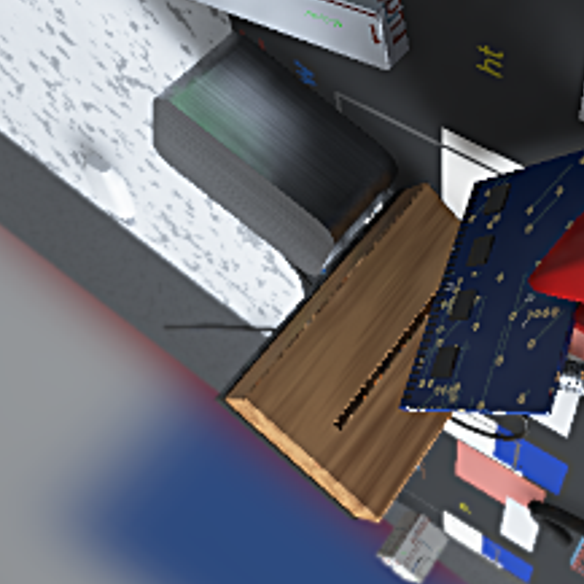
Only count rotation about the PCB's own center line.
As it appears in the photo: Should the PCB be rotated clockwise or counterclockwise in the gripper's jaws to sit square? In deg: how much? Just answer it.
19° clockwise
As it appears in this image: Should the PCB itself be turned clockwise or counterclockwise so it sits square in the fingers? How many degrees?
19° clockwise
